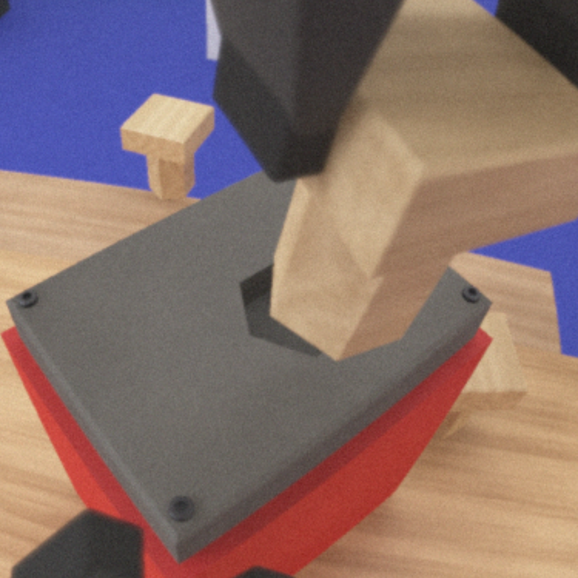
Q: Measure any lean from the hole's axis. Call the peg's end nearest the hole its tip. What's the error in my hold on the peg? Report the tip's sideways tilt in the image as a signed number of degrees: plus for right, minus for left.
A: -8°
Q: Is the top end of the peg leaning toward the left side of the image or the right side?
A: Right side
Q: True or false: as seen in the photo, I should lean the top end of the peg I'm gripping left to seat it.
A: True
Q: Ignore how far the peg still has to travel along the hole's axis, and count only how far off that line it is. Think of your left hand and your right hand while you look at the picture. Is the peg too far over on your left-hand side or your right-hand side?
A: It's too far over on the right-hand side.
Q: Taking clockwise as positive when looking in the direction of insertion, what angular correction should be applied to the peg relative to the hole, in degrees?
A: -14°
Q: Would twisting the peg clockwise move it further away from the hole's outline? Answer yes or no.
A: Yes
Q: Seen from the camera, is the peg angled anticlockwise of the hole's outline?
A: No
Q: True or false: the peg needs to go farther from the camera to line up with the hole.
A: True
